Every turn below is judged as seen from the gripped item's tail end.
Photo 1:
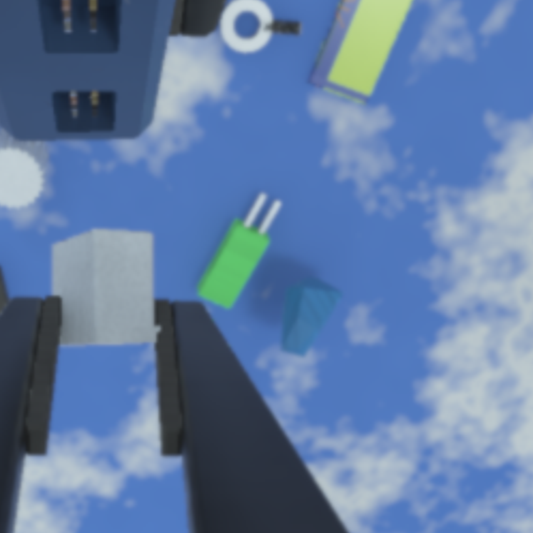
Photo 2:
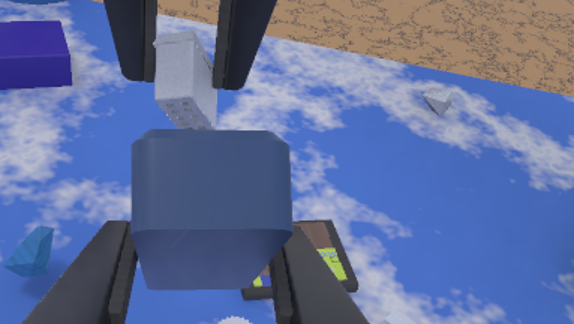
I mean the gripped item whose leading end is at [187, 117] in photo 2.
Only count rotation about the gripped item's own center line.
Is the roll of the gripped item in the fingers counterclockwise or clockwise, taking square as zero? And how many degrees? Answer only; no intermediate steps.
22° clockwise
